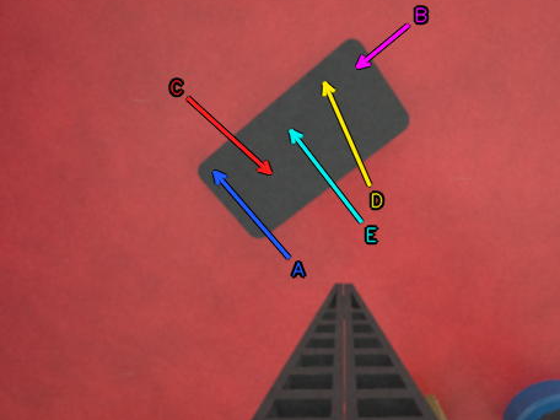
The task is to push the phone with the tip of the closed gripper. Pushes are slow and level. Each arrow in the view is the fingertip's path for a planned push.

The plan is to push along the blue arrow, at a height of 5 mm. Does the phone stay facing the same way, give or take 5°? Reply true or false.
false
